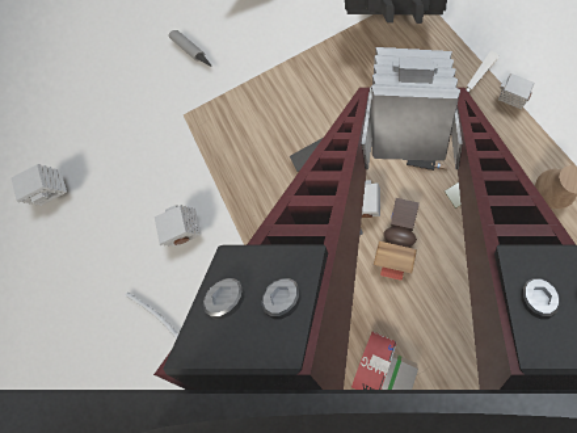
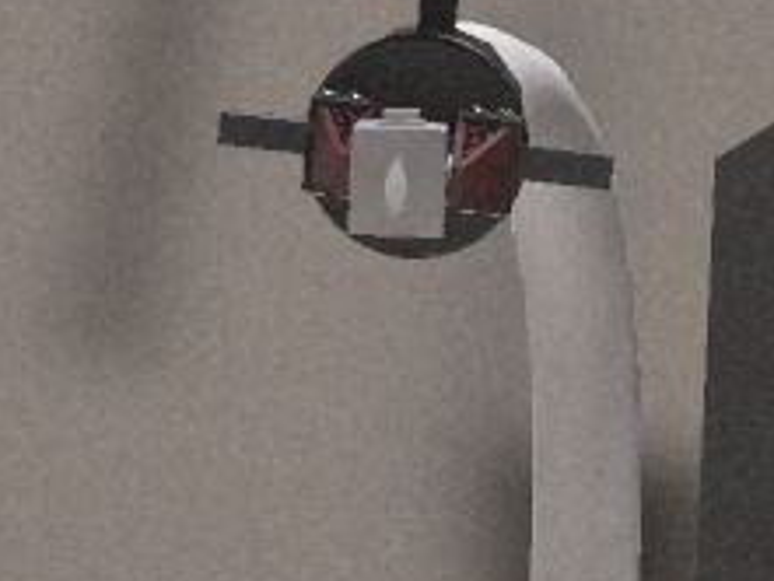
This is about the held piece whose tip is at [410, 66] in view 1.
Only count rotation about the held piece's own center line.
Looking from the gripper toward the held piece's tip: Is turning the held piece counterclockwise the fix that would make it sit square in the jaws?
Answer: yes

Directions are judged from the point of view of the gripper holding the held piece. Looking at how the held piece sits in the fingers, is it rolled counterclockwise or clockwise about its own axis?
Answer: clockwise

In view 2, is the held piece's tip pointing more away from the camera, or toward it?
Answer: toward

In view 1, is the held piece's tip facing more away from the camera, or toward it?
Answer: away
